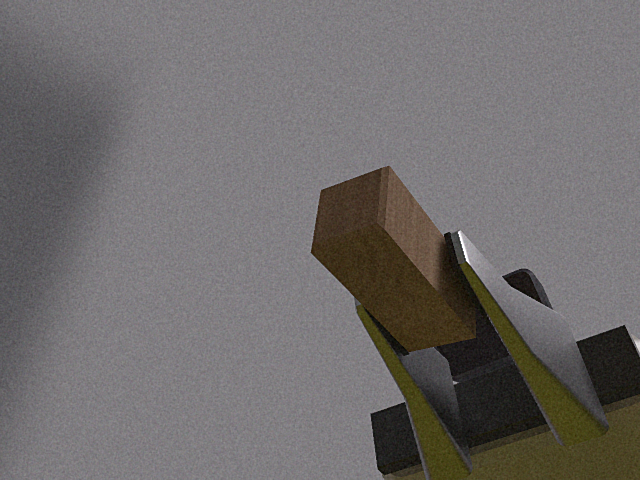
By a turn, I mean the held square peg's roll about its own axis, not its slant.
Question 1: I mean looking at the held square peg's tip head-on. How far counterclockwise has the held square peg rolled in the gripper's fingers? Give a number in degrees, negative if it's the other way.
-12
